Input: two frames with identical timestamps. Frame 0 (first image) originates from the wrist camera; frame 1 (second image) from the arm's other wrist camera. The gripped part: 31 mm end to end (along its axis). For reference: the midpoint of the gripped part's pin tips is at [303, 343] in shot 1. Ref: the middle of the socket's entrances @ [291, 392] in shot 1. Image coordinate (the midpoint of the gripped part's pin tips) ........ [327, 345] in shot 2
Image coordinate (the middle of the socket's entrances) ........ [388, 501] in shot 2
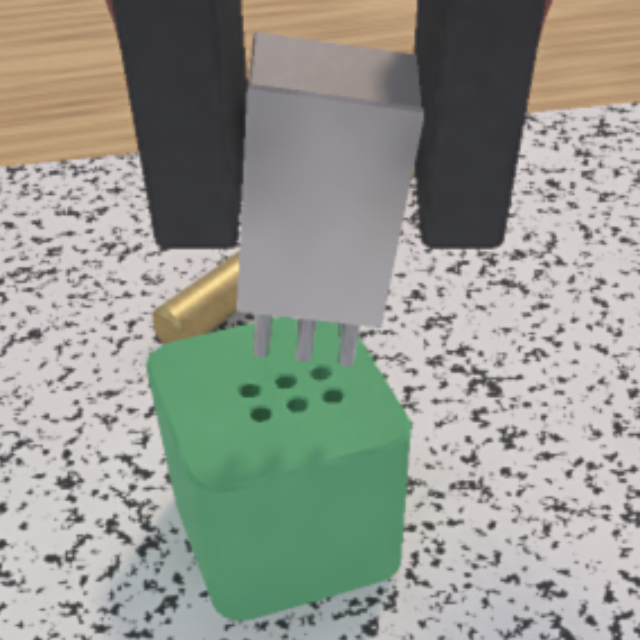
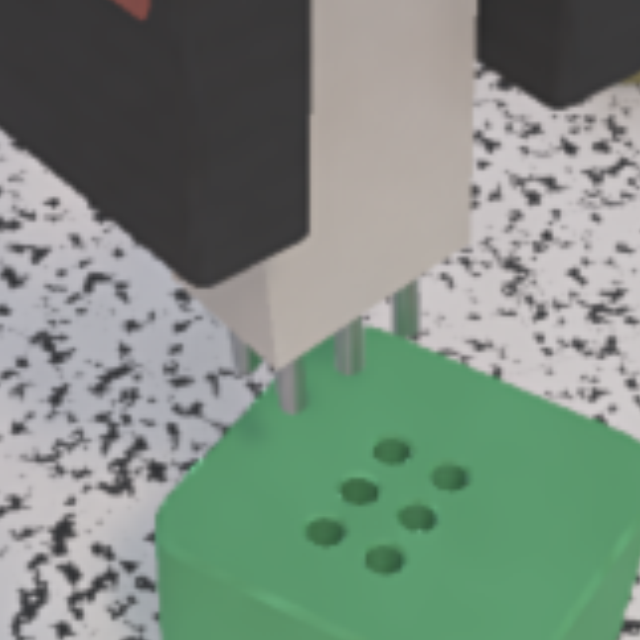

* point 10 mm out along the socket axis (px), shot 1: [287, 328]
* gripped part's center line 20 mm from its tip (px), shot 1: [323, 180]
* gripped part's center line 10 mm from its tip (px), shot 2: [317, 227]
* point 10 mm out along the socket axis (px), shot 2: [400, 396]
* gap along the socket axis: 11.9 mm
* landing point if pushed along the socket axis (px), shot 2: [319, 472]
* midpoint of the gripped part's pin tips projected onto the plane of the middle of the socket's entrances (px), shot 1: [307, 419]

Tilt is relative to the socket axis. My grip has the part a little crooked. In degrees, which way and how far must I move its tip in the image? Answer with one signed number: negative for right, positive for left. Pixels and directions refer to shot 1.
-8°

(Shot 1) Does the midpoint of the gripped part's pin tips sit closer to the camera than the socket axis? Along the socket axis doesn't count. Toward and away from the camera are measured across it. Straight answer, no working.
yes

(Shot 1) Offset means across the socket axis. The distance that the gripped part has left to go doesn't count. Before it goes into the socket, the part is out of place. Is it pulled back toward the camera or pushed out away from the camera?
Pulled back

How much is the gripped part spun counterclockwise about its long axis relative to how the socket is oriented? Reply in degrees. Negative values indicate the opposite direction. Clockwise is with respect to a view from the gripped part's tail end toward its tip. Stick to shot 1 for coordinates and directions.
-20

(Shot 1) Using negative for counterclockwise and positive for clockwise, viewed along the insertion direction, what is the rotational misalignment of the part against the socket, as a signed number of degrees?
+20°

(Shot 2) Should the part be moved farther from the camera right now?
No

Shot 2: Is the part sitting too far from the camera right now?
Yes
